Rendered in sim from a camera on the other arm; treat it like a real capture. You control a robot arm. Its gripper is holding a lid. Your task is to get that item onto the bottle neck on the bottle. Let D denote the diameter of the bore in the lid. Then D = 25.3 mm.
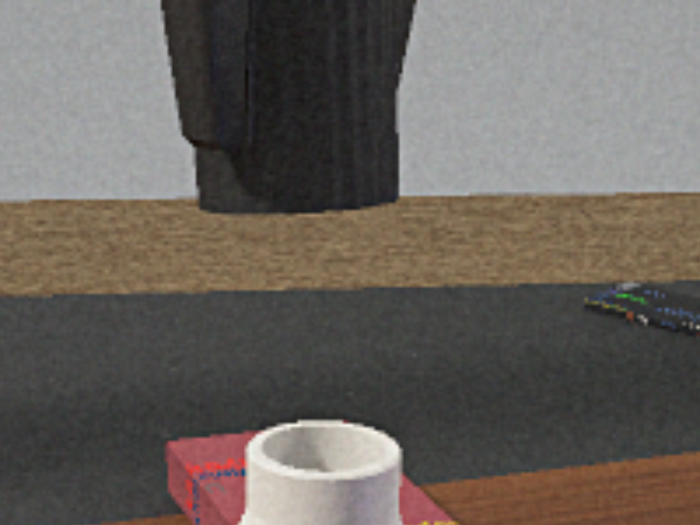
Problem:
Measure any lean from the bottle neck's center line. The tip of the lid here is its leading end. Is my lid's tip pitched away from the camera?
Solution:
No.
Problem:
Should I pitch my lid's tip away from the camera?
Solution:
Yes.
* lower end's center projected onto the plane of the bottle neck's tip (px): (296, 446)
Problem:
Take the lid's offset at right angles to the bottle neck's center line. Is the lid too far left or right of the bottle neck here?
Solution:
left
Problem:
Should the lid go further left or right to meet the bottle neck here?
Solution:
right
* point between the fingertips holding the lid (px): (293, 136)
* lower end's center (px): (299, 203)
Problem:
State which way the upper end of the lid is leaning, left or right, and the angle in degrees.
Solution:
Left, 4 degrees
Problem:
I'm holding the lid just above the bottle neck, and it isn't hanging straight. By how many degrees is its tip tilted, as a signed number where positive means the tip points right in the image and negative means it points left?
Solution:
4°
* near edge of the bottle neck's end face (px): (324, 475)
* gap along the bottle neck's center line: 36 mm
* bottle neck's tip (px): (324, 447)
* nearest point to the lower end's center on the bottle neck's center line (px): (330, 204)
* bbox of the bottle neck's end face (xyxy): [250, 421, 398, 476]
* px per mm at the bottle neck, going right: 6.4
